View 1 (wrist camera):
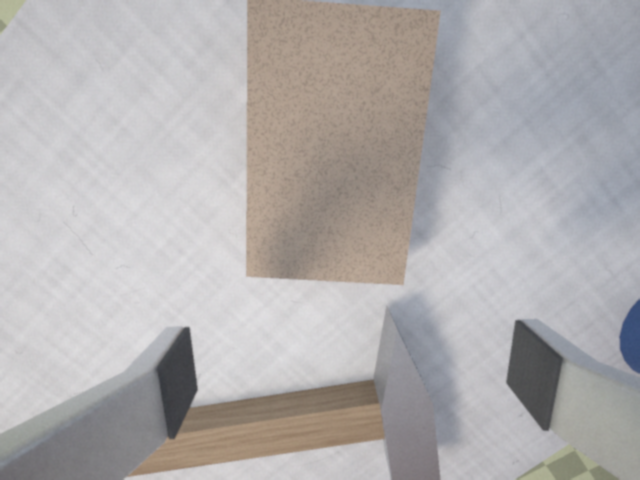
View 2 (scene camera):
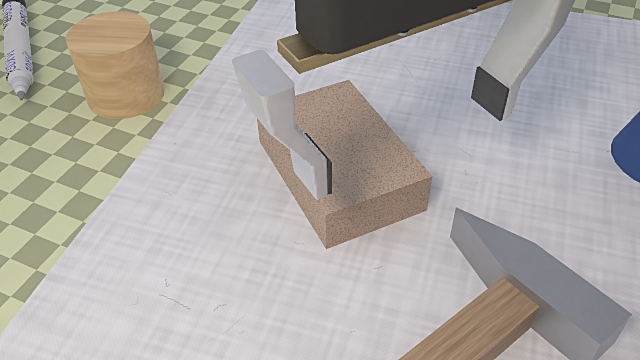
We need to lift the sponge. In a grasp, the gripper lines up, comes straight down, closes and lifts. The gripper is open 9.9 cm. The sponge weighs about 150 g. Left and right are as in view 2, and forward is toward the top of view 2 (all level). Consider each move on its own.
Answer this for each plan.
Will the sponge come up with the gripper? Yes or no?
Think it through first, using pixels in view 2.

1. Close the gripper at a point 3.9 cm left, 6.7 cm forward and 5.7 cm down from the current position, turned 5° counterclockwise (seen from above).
Open fingertips: (260, 171) and (388, 110)
Their height above the table: 1.3 cm
Way in: clear.
The fingers overlap it by 1.6 cm from their tips.
Width at the pads: 7.0 cm
Once gripped, the pads press on it about 10° from head-on.
Weight: about 150 g
Center of mass: (338, 157), 1.8 cm horizontally from the middle of where it's gripped
The pads can hold that.
Answer: Yes

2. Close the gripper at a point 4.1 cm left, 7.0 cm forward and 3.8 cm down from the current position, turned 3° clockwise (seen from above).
Open fingertips: (249, 139) and (393, 91)
Their height above the table: 3.2 cm
Way in: clear.
Between the pads: nothing. They close 0.3 cm short of it.
Answer: No

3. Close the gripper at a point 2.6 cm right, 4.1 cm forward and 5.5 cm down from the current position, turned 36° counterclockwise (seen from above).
Open fingertips: (410, 222) and (458, 117)
Their height above the table: 1.4 cm
Way in: clear.
The fingers overlap it by 1.4 cm from their tips.
They meet a corner or a slope.
That's too steep for friction to hold.
Answer: No

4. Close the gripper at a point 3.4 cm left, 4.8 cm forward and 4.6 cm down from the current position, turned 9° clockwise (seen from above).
Open fingertips: (256, 167) and (410, 127)
Their height above the table: 2.4 cm
Way in: clear.
The fingers overlap it by 0.5 cm from their tips.
Width at the pads: 6.7 cm
Once gripped, the pads press on it about 5° from head-on.
Weight: about 150 g
Center of mass: (338, 157), 0.1 cm horizontally from the middle of where it's gripped
The pads can hold that.
Answer: Yes

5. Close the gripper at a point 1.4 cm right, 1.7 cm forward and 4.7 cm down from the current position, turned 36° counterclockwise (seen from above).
Open fingertips: (392, 247) and (446, 131)
Their height above the table: 2.3 cm
Way in: clear.
The fingers overlap it by 0.6 cm from their tips.
They meet a corner or a slope.
That's too steep for friction to hold.
Answer: No

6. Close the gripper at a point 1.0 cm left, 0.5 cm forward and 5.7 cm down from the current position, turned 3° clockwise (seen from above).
Open fingertips: (301, 245) and (453, 184)
Their height above the table: 1.2 cm
Way in: clear.
The fingers overlap it by 1.6 cm from their tips.
Width at the pads: 6.5 cm
Once gripped, the pads press on it head-on.
Weight: about 150 g
Center of mass: (338, 157), 4.8 cm horizontally from the middle of where it's gripped
The pads can hold that.
Answer: Yes
